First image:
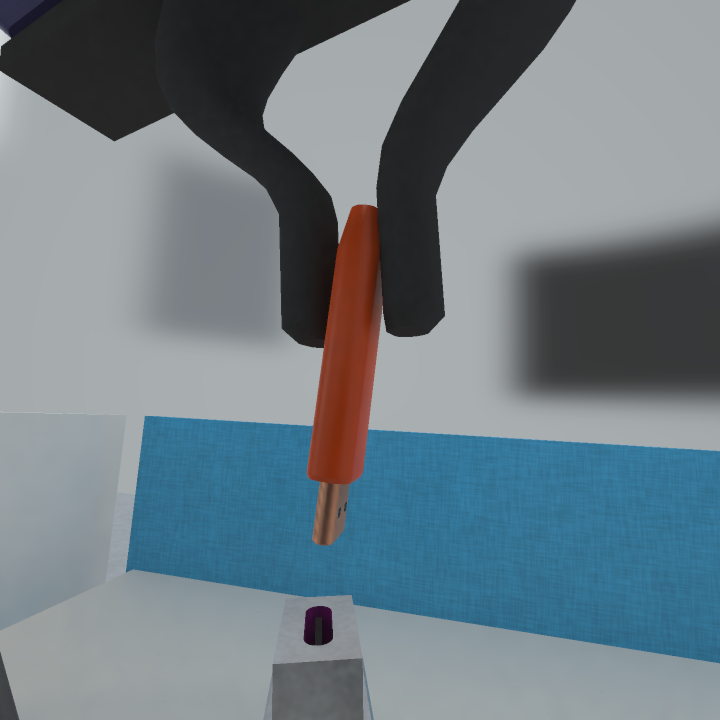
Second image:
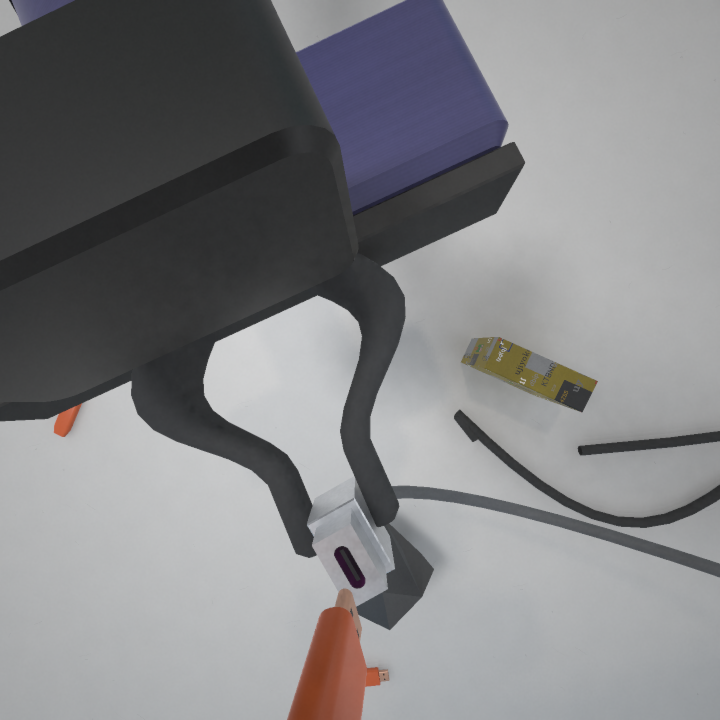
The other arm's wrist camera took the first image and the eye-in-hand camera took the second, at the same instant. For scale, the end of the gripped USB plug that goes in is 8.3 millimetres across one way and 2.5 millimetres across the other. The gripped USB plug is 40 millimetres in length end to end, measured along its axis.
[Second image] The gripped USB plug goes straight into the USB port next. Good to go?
Not yet. Tilt the gripped USB plug's tail end 7 degrees right and 4 degrees towards the camera, pivoting on its tip. Roll it 15 degrees counterclockwise, as seen from its tail end. Move the gripped USB plug 2.9 mm towards the camera. Then push it straight in.
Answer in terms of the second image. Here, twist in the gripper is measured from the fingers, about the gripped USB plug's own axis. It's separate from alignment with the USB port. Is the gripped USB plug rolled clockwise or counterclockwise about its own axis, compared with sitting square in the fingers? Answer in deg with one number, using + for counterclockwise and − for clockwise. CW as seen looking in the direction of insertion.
16
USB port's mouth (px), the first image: [318, 623]
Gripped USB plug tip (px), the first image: [328, 536]
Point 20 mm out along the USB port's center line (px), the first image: [318, 440]
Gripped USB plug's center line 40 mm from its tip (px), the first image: [368, 224]
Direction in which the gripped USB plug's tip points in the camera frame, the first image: [-0.12, 0.98, -0.14]
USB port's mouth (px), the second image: [349, 567]
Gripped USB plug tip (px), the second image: [350, 610]
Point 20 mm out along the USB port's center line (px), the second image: [346, 642]
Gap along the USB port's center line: 8.5 mm
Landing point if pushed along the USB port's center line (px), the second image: [351, 582]
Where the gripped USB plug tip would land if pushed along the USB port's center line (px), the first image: [328, 612]
